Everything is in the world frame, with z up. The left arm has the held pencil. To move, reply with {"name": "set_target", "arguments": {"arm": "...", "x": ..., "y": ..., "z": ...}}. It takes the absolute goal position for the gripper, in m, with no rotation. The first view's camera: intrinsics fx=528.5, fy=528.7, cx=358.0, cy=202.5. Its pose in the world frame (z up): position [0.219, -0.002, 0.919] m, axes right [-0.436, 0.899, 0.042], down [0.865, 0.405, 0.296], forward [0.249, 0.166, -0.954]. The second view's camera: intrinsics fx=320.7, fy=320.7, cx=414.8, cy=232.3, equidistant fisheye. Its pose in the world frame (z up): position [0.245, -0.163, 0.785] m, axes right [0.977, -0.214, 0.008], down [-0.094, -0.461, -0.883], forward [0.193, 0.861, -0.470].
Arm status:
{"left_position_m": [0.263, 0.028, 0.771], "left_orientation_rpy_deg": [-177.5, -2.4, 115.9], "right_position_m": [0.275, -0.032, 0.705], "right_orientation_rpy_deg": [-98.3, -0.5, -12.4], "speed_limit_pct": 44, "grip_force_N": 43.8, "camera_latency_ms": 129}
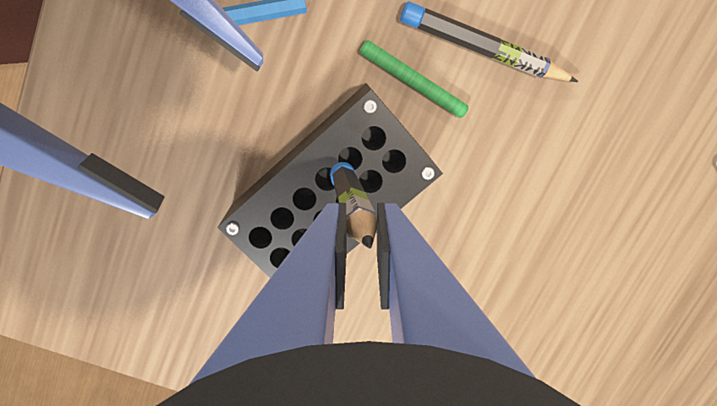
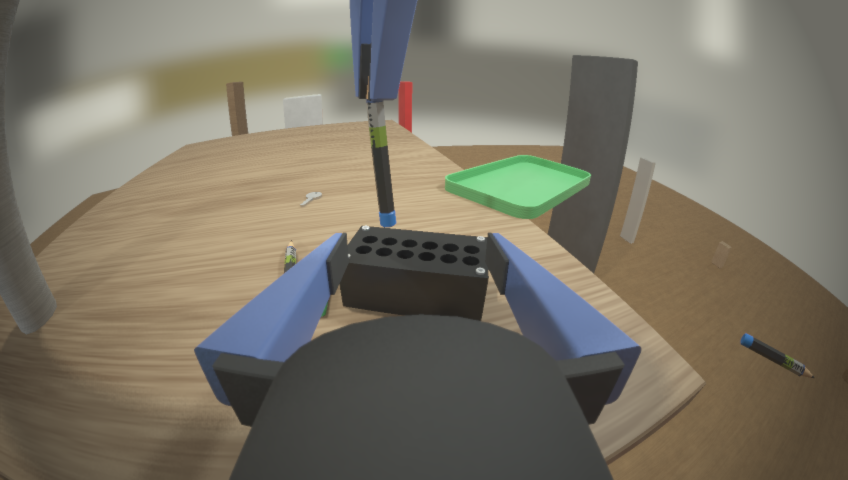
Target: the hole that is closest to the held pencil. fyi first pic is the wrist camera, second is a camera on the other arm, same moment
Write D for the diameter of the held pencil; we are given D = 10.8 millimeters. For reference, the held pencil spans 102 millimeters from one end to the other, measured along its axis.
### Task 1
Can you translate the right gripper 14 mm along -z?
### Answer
{"name": "set_target", "arguments": {"arm": "right", "x": 0.275, "y": -0.032, "z": 0.691}}
